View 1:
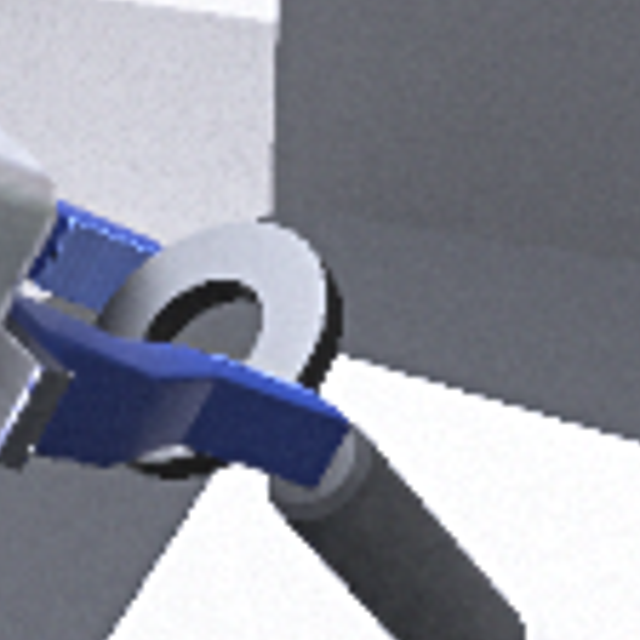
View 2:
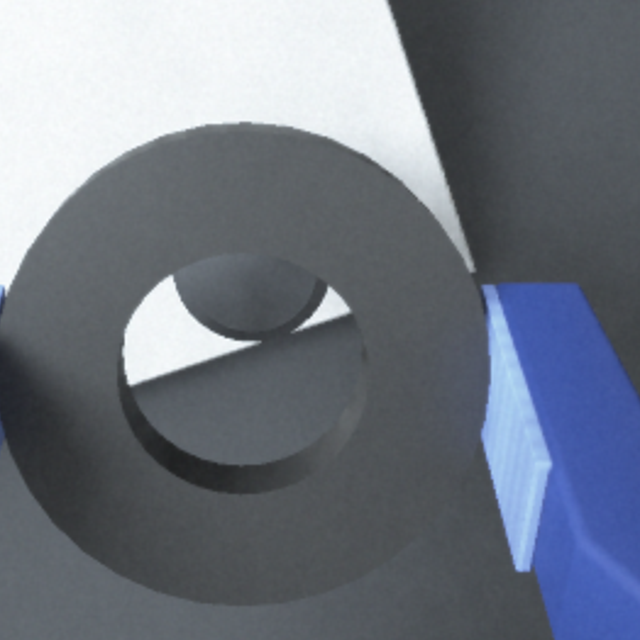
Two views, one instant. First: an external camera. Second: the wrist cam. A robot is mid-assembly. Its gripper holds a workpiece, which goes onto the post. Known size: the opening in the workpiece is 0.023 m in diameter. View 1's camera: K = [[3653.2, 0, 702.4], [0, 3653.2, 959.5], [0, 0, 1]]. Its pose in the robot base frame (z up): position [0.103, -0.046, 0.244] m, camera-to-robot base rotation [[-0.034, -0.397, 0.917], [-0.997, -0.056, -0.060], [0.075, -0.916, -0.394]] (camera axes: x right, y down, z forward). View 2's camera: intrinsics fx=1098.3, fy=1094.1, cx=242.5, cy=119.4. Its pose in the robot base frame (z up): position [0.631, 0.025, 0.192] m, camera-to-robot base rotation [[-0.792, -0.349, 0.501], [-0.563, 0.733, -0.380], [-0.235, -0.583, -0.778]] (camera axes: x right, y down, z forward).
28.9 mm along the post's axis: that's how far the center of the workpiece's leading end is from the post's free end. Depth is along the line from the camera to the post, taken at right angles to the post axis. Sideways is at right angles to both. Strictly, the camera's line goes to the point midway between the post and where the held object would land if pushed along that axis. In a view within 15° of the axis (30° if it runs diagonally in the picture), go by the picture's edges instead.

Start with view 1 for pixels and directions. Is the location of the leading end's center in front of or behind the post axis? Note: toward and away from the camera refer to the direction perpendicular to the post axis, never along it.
behind
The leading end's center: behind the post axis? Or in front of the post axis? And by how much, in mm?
behind, 1 mm
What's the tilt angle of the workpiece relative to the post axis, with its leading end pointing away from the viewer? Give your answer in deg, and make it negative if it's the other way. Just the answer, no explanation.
0
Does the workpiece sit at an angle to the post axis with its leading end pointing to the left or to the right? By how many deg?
0 deg
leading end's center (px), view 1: (219, 360)
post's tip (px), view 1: (313, 463)
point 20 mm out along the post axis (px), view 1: (252, 394)
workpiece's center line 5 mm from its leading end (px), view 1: (203, 342)
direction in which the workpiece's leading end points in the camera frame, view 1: [0.40, 0.44, 0.80]
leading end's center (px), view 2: (242, 352)
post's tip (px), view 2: (252, 269)
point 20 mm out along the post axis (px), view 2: (253, 320)
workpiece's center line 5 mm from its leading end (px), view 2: (243, 371)
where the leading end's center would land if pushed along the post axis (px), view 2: (242, 271)
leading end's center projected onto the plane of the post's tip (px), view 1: (308, 461)
